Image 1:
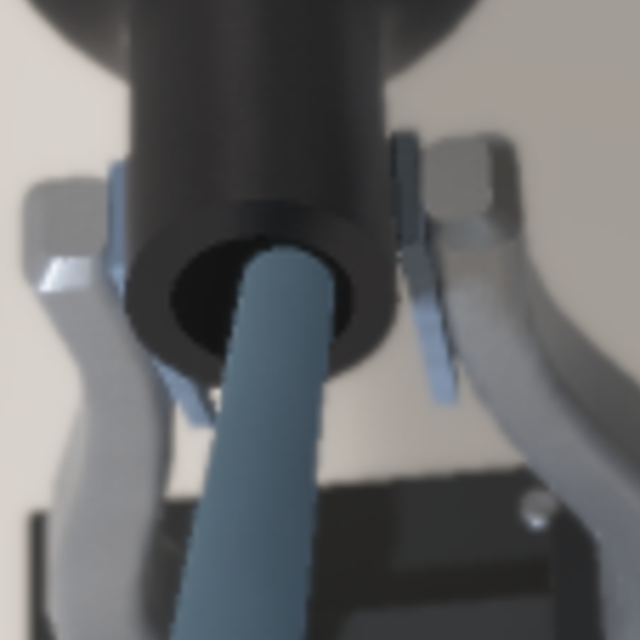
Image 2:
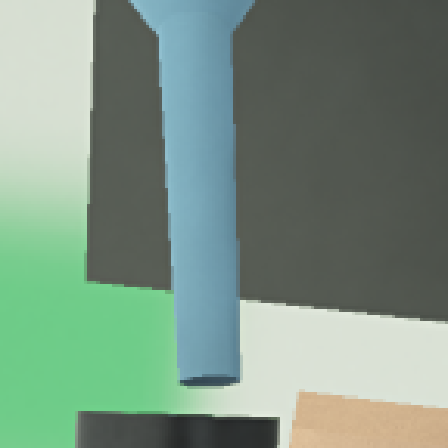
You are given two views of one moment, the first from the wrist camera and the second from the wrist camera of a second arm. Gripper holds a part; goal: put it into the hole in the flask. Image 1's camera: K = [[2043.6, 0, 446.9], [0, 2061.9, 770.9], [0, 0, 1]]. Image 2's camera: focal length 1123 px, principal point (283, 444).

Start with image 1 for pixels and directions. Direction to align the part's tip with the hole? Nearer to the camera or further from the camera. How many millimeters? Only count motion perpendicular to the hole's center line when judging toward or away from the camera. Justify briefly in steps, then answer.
Image 1: tip at (288, 286), hole at (263, 302)
Image 2: tip at (210, 382), hole at (178, 414)
Let g be the gap along the axis, d the offset away from image 1's camera, and s the offset to the right in image 1
s ≈ 1.9 mm
In image 1 it looks -1.1 mm out along the axis: 0.74 g + 0.68 d - 0.01 s = -1.1
In image 2 it looks 3.5 mm out along the axis: 1.0 g - 0.01 d = 3.5
Solving: g = 3.4 mm, d = -5.3 mm
Final answer: further, 5.3 mm
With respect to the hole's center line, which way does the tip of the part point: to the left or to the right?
right
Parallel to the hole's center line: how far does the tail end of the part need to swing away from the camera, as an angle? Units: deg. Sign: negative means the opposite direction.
+9
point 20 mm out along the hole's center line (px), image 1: (269, 521)
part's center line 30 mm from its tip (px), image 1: (245, 590)
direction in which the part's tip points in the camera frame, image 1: [0.04, -0.77, 0.63]
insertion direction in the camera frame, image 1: [-0.07, -0.87, 0.50]
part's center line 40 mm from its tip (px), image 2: (194, 31)
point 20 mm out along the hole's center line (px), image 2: (185, 217)
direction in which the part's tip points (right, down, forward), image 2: [0.05, 0.99, -0.15]
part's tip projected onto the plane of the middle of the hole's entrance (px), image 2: (208, 414)
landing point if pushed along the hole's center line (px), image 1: (287, 249)
